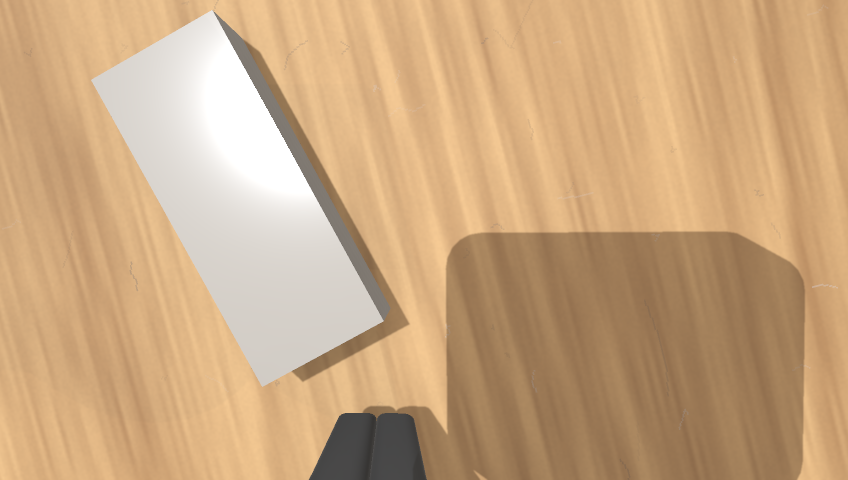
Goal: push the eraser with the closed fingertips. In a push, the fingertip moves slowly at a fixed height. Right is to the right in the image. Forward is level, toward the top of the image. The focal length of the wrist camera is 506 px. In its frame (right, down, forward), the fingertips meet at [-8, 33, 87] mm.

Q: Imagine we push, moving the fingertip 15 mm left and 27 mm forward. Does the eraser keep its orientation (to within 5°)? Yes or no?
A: Yes

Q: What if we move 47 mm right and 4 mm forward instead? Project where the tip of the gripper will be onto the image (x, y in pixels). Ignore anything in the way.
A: [651, 413]

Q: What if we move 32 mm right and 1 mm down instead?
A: [563, 431]
